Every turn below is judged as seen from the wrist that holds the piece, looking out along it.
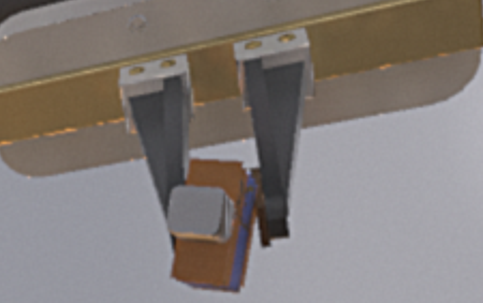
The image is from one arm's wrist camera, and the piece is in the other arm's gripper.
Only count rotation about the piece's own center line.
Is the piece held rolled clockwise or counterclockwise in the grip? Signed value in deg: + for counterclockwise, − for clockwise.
16
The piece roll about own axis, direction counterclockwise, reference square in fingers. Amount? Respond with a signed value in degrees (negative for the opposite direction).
16
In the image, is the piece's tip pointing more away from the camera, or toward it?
Toward
